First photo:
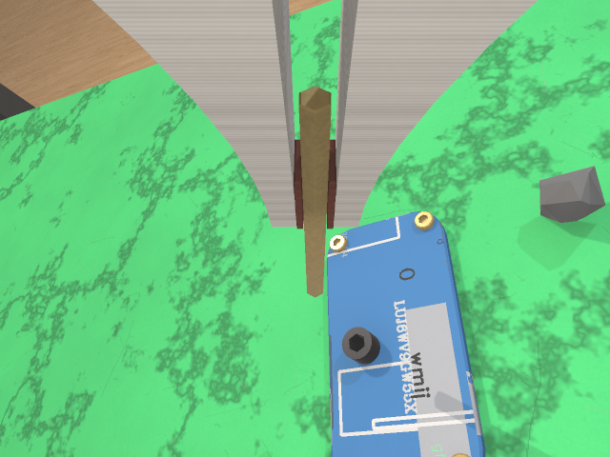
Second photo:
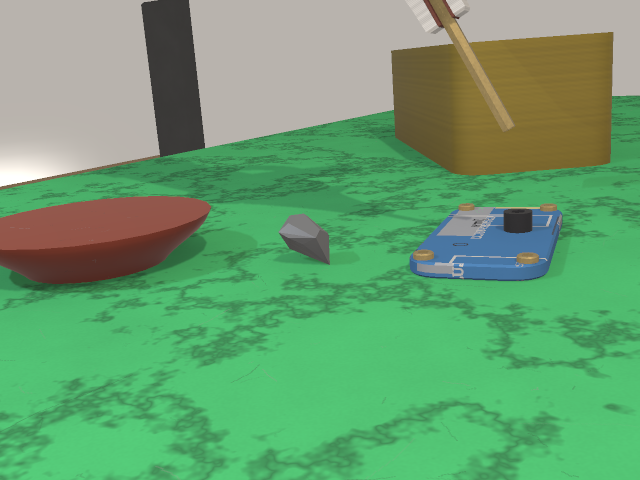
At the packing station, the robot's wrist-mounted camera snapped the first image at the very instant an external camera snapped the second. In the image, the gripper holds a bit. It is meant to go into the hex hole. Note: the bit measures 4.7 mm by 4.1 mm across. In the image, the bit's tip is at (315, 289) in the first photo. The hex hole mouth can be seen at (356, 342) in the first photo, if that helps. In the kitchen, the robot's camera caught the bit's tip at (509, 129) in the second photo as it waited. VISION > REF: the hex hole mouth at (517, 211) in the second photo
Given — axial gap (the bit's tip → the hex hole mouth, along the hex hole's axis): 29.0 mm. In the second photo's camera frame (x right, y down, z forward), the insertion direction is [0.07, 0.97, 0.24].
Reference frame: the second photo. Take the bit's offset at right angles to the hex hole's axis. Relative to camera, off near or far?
Near

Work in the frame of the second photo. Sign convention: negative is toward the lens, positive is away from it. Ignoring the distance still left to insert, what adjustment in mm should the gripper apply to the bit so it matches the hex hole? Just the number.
6

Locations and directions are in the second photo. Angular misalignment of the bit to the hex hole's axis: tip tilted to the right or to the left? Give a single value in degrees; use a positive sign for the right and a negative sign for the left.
+27.8

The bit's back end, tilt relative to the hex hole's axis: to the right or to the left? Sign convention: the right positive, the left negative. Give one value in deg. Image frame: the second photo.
-27.8

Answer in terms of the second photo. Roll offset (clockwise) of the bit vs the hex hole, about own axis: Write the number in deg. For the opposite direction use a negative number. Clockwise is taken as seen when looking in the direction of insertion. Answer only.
+1.2

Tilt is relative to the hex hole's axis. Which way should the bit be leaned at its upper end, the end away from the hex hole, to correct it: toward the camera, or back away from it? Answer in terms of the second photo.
Toward the camera

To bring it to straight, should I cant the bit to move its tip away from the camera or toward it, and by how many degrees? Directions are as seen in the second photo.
Tip away from the camera, 7.1°
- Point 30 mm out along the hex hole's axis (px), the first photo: (307, 311)
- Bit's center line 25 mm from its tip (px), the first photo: (315, 246)
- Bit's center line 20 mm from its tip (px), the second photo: (480, 76)
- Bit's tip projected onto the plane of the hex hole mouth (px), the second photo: (510, 214)
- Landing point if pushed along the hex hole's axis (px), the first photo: (360, 322)

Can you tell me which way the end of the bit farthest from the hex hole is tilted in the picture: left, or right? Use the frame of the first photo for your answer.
Right

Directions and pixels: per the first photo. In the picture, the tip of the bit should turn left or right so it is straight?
right
